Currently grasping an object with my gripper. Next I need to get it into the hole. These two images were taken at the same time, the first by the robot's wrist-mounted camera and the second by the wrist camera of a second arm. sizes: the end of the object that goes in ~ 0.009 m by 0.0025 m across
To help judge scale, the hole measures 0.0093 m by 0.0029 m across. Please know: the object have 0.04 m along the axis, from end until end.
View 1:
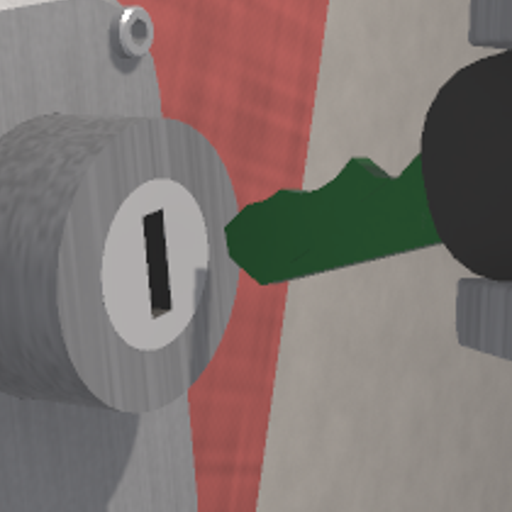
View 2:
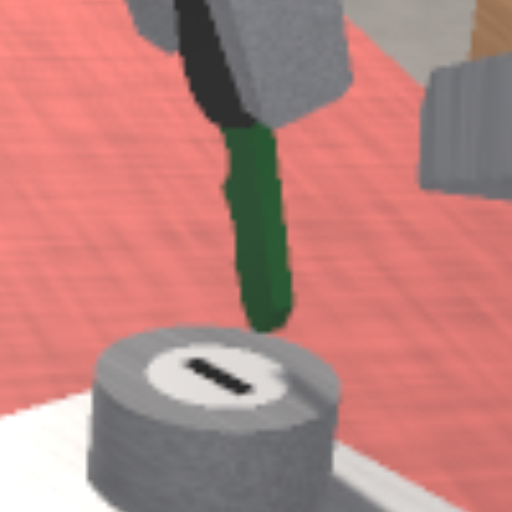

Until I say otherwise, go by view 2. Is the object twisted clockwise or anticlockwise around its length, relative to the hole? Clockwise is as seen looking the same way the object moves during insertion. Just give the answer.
Clockwise

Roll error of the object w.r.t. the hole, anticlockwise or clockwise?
Clockwise

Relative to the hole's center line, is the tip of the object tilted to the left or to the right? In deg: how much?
12° right

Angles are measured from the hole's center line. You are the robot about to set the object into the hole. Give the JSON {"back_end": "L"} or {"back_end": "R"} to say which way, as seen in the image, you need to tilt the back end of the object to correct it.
{"back_end": "R"}

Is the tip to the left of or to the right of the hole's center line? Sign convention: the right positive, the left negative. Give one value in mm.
5

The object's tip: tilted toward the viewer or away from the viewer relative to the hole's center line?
Toward

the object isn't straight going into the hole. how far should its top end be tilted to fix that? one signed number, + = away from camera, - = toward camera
-11°

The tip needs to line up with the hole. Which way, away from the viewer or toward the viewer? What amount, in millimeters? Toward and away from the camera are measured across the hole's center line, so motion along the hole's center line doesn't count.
5 mm toward

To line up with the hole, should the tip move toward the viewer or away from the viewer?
Toward

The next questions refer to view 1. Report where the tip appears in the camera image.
(235, 241)

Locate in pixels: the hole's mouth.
(157, 264)

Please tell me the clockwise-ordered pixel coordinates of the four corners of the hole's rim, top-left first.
(141, 216), (162, 208), (171, 310), (151, 320)

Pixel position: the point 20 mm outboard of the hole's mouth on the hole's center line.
(355, 280)

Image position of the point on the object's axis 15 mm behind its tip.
(369, 206)

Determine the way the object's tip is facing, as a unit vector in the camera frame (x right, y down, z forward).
[-0.85, 0.26, 0.47]

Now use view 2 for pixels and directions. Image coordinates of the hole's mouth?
(218, 376)

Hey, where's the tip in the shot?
(266, 329)

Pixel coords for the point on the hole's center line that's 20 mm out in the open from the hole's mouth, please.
(235, 198)

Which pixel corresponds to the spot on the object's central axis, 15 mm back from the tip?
(250, 190)

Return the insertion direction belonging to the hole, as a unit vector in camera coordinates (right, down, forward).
[-0.12, 0.92, 0.38]

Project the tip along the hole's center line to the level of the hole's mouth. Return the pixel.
(263, 360)

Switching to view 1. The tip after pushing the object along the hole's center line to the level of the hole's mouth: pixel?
(202, 239)

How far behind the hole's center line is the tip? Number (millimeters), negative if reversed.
6

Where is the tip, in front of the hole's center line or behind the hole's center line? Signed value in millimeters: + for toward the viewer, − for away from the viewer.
-6
